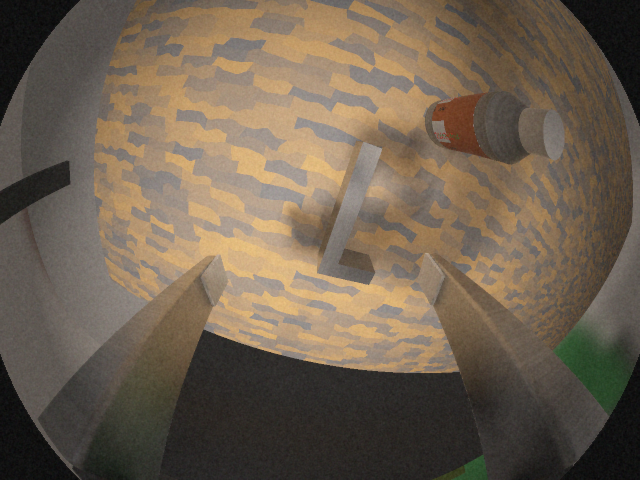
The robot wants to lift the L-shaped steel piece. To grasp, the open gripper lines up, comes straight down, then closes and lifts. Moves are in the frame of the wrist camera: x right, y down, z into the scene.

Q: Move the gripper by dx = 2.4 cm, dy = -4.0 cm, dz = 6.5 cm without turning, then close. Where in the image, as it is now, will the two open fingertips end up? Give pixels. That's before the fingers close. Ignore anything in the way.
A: (288, 208) and (410, 208)

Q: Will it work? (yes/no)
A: no

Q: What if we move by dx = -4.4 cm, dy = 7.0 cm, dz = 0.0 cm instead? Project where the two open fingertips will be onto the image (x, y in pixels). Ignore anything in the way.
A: (180, 367) and (333, 388)

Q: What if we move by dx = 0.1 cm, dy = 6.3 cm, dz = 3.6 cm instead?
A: (254, 346) and (392, 345)
